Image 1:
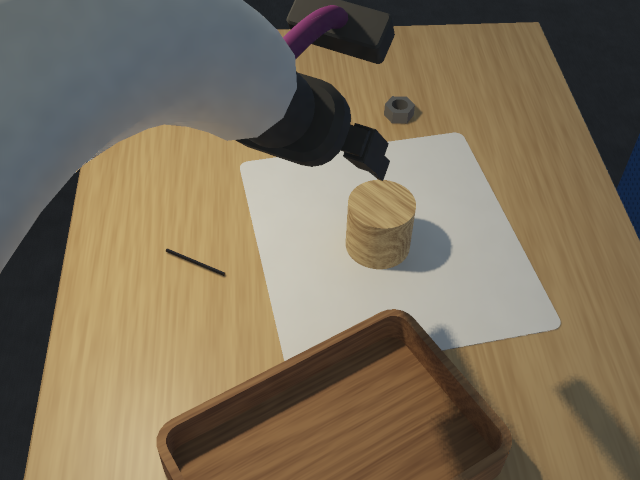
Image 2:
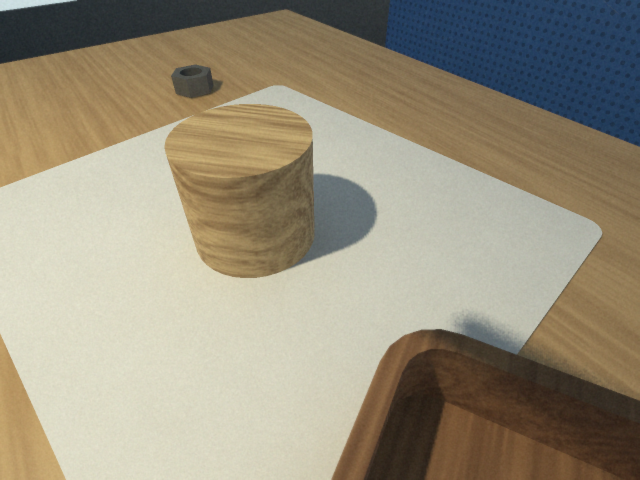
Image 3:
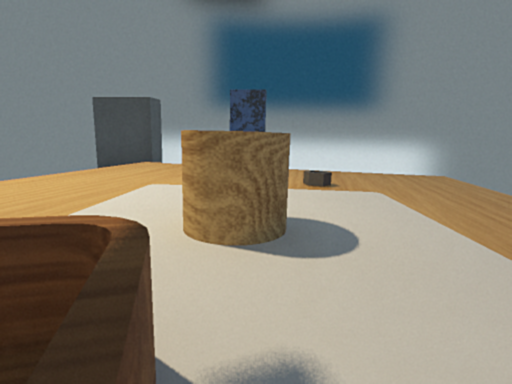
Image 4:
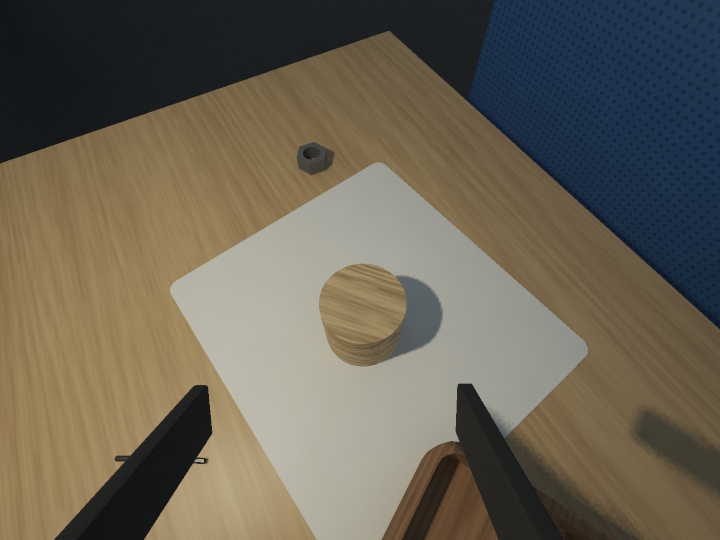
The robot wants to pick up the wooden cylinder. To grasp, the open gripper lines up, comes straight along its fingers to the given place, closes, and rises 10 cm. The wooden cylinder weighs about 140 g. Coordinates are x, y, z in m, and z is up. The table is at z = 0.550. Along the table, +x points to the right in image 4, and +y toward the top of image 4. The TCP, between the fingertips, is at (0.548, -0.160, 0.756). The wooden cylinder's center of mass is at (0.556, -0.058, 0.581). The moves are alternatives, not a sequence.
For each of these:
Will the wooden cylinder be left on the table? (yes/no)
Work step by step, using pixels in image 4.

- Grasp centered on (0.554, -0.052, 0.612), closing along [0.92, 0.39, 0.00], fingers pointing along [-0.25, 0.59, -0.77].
Open fingertips: (314, 313) and (403, 278)
Their height above the table: 0.062 m
Way in: clear.
The fingers overlap it by 0.008 m from their tips.
Width at the pads: 0.067 m
Once gripped, the pads press on it head-on.
Weight: about 140 g
Center of mass: (362, 316)
The pads can hold that.
Answer: no

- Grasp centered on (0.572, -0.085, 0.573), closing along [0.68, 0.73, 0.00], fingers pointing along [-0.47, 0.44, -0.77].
Open fingertips: (351, 383) and (411, 318)
Their height above the table: 0.023 m
Way in: clear.
The fingers overlap it by 0.016 m from their tips.
They only catch its edge, so the first finger pushes it aside.
Answer: yes

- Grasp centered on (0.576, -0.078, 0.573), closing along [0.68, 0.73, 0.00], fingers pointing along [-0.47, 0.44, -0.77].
Open fingertips: (355, 376) and (414, 311)
Their height above the table: 0.023 m
Way in: clear.
The fingers overlap it by 0.019 m from their tips.
They meet a corner or a slope.
That's too steep for friction to hold.
Answer: yes

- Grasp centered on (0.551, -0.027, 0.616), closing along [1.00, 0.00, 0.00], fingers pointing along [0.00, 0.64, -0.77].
Open fingertips: (309, 264) and (403, 263)
Their height above the table: 0.066 m
Way in: clear.
The fingers overlap it by 0.002 m from their tips.
They meet a corner or a slope.
That's too steep for friction to hold.
Answer: yes

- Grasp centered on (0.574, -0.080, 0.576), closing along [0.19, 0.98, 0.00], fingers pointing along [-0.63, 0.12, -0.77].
Open fingertips: (377, 389) and (391, 302)
Their height above the table: 0.026 m
Way in: a finger hits the wooden cylinder at (399, 294).
Answer: yes
